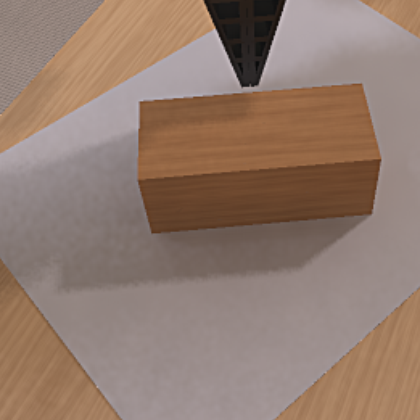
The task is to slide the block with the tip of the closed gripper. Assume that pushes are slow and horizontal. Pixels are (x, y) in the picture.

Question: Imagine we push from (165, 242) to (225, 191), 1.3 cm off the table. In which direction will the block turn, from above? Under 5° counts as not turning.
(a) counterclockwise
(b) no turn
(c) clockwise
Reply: c
